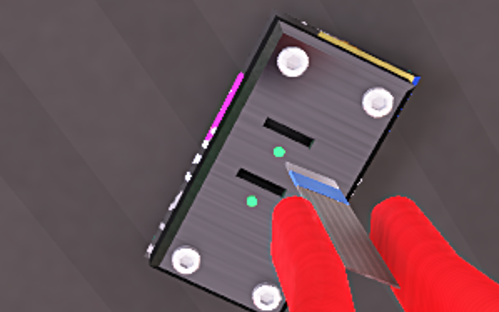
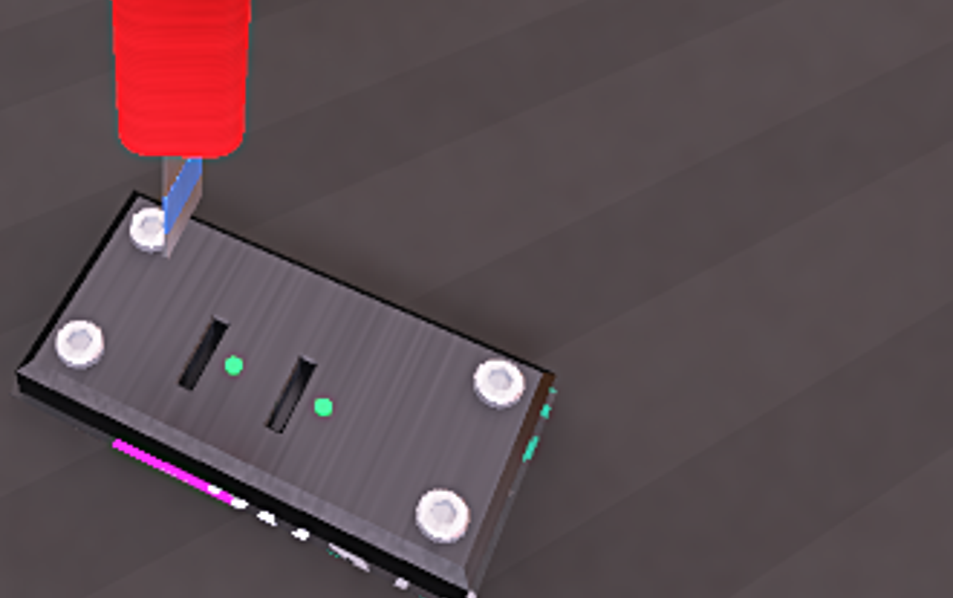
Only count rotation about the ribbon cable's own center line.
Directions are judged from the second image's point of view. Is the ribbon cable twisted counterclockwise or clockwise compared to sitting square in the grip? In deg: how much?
22° clockwise
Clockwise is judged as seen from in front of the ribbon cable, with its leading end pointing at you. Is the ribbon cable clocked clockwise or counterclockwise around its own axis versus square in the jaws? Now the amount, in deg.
22° counterclockwise
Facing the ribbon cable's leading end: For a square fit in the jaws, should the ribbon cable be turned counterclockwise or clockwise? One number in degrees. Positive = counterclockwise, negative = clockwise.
-22
